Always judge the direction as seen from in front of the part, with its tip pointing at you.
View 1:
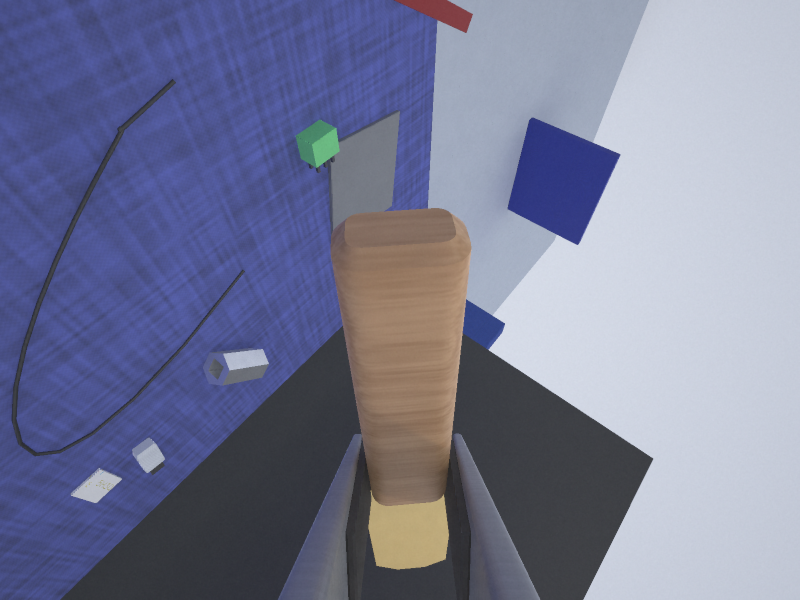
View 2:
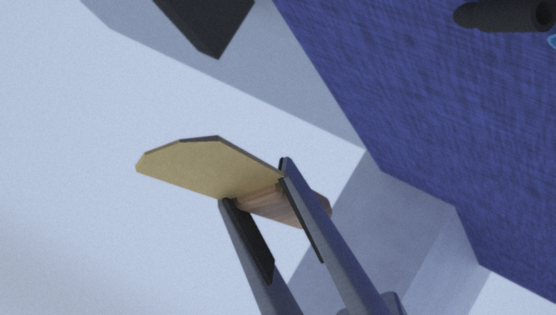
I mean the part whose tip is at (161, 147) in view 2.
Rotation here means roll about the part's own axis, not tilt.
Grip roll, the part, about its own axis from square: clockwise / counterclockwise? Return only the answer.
Clockwise
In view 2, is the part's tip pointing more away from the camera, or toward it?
Toward
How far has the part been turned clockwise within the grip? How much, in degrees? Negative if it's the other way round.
5
